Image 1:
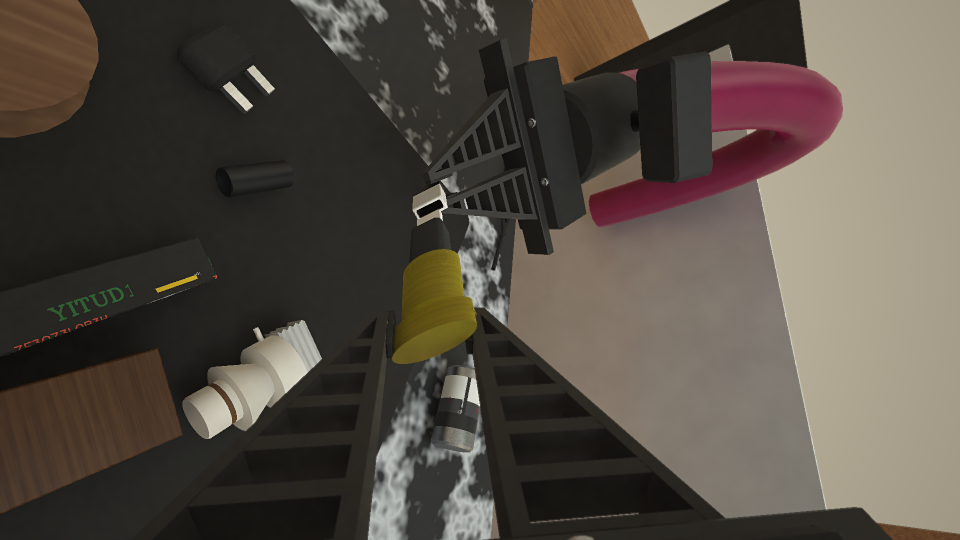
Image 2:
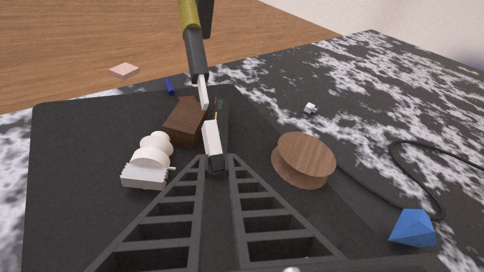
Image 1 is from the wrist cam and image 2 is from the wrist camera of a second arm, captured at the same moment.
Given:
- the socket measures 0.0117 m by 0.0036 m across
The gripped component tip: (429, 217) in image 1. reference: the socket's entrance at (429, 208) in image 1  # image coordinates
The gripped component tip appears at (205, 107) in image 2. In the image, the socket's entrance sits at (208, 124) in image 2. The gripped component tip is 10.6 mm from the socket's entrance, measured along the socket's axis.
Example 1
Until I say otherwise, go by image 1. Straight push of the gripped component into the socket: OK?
Yes. It's lined up and straight, so push it straight in.
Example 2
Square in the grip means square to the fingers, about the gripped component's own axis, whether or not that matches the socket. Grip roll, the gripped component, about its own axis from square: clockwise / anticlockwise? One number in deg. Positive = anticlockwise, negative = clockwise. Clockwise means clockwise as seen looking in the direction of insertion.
27
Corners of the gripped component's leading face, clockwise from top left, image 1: (417, 219), (438, 209), (441, 214), (420, 224)
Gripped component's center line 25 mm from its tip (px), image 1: (430, 239)
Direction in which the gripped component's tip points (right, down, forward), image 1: [-0.10, -0.46, 0.88]
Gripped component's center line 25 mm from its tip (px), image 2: (198, 68)
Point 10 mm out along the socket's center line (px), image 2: (205, 107)
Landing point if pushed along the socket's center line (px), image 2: (208, 124)
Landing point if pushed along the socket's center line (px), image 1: (429, 208)
